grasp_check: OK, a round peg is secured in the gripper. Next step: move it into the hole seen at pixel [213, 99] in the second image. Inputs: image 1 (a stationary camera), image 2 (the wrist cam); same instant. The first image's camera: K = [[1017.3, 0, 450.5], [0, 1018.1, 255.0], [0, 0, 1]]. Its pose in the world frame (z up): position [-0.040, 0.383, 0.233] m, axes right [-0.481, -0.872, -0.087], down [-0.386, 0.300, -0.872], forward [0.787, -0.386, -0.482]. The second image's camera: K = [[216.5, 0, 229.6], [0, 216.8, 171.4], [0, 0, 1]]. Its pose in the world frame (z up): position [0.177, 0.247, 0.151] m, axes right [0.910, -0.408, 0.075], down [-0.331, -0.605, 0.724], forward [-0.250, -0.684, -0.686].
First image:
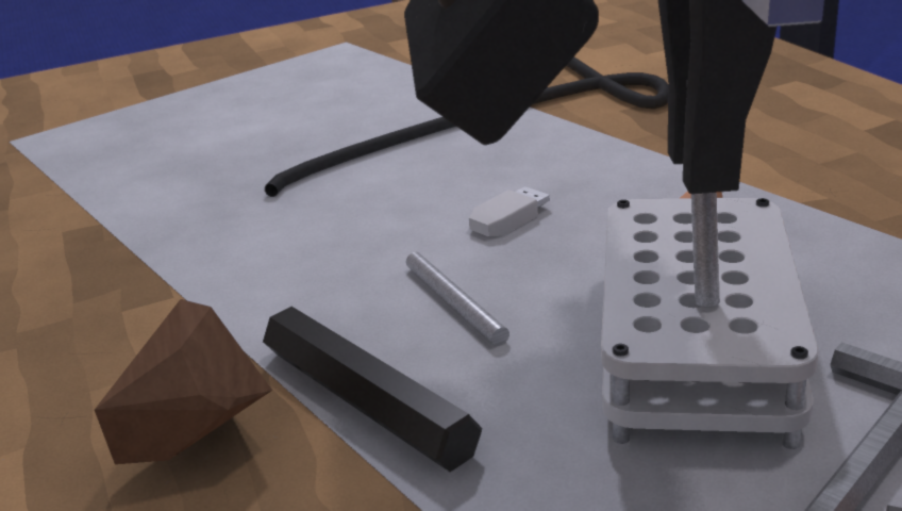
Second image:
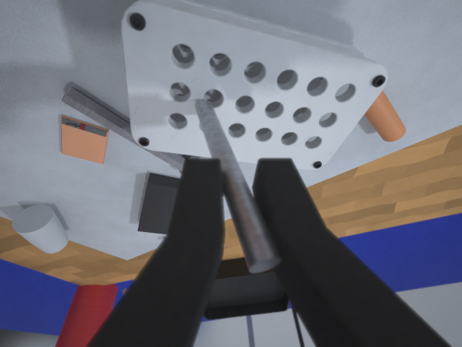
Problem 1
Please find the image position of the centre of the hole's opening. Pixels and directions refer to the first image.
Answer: (692, 300)
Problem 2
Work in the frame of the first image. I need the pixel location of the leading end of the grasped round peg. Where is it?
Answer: (707, 302)
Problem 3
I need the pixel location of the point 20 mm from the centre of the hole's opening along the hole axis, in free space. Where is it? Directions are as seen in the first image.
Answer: (694, 240)
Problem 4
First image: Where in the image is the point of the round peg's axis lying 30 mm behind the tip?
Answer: (704, 203)
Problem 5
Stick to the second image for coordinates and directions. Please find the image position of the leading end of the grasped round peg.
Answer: (204, 108)
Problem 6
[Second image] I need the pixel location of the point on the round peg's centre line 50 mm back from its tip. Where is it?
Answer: (242, 206)
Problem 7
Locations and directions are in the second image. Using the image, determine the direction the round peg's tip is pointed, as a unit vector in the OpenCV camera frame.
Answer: [-0.27, -0.69, 0.67]
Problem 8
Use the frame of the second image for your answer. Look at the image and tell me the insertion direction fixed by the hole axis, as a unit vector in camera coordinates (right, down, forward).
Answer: [-0.08, -0.72, 0.69]
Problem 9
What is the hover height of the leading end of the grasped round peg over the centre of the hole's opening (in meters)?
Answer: 0.001 m
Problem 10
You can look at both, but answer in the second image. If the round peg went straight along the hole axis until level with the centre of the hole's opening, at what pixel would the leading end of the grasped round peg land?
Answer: (204, 106)
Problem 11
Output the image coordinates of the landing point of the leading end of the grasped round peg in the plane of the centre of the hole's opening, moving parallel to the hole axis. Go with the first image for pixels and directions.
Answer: (707, 305)
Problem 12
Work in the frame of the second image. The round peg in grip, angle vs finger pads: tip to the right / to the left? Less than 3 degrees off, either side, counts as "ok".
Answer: left
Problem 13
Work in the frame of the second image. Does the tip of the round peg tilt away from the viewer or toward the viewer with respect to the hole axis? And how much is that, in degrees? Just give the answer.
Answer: away, 1 degree
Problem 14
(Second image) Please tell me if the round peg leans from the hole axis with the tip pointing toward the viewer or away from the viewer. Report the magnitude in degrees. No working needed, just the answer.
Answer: away, 1 degree
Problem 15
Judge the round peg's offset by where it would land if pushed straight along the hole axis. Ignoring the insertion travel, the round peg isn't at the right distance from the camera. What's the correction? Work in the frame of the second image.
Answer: Bring it closer to the camera.
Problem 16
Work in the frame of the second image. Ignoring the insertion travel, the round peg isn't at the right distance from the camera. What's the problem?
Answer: It's too far from the camera.
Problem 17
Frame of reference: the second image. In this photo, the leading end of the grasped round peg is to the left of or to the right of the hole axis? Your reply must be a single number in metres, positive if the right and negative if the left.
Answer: -0.004
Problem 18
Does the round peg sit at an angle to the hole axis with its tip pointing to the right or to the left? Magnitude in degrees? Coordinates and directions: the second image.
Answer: left, 12 degrees
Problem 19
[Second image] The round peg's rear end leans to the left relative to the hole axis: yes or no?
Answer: no
